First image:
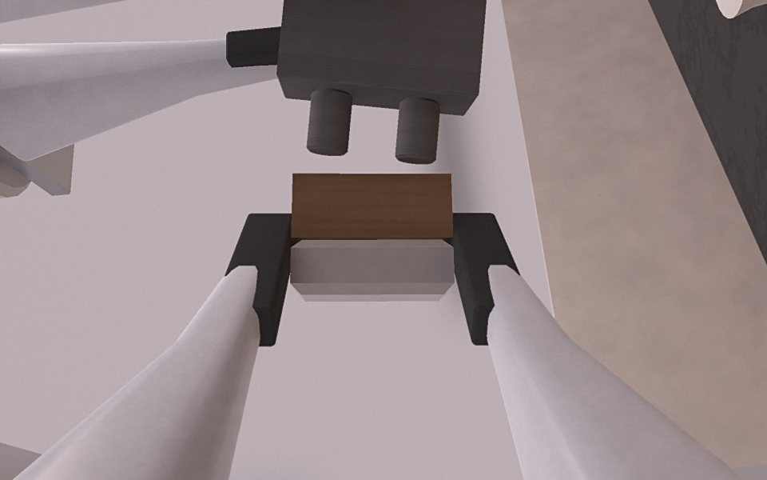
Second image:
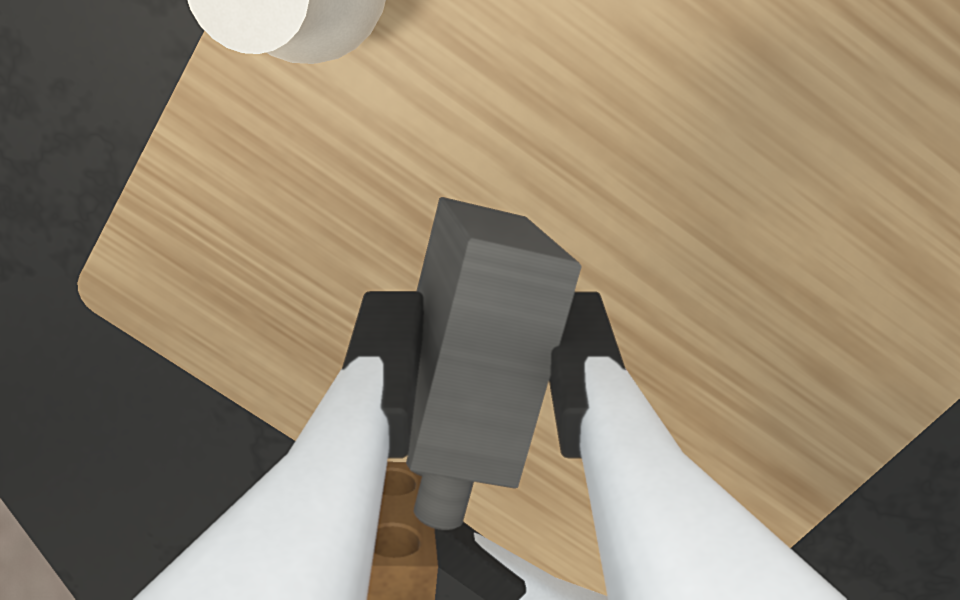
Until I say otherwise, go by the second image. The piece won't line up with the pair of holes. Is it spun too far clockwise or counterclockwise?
It's spun 2° too far counterclockwise.
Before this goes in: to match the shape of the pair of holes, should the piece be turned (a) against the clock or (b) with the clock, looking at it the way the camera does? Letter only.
b
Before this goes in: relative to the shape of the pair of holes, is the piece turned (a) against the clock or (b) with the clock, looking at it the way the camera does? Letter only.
a
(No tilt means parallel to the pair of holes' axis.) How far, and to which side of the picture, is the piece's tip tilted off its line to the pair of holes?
9° to the left
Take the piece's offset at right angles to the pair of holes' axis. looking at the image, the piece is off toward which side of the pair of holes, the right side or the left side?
the right side
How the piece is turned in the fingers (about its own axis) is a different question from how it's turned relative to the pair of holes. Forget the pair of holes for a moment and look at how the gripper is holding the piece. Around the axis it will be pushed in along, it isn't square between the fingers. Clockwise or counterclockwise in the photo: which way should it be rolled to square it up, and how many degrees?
clockwise, 8 degrees
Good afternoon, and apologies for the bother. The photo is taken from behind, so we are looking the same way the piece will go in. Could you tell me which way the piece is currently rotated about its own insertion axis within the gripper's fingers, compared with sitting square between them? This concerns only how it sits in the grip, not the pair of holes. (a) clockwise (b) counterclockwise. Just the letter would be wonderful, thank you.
b
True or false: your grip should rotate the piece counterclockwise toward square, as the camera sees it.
False
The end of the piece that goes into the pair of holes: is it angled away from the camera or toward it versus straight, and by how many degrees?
Toward the camera, 6°
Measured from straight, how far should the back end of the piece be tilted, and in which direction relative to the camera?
6°, toward the camera
